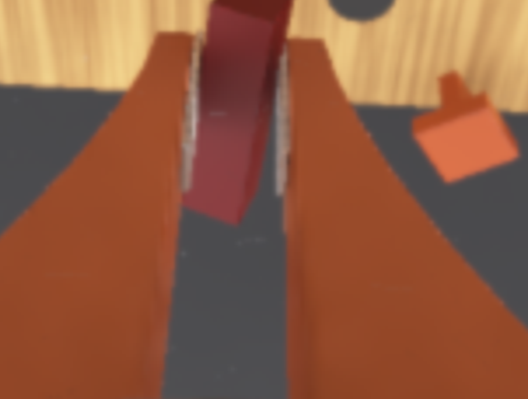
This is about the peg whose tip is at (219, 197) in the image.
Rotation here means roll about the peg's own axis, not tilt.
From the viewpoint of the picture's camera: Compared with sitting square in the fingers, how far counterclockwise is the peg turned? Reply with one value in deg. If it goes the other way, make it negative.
-19
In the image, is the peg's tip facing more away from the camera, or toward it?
Away
